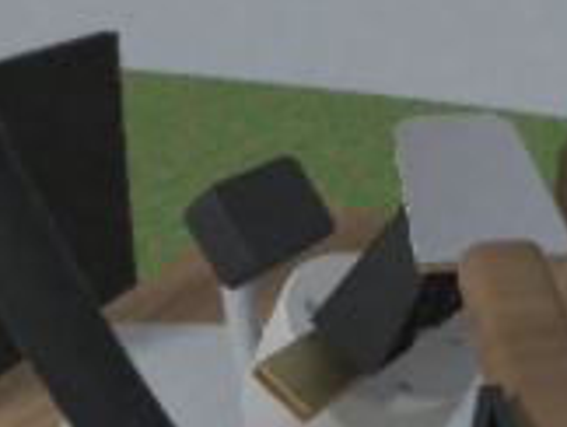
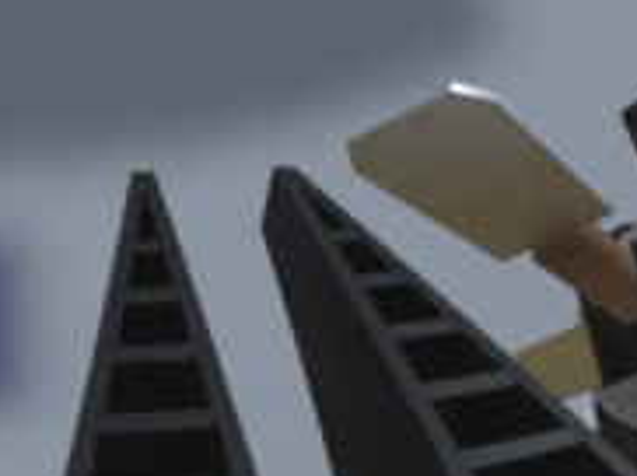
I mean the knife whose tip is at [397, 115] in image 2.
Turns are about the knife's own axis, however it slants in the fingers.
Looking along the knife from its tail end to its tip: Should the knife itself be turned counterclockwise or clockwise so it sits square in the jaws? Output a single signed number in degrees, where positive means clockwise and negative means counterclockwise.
4
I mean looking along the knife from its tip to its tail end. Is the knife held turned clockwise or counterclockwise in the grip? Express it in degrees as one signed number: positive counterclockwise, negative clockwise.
-4
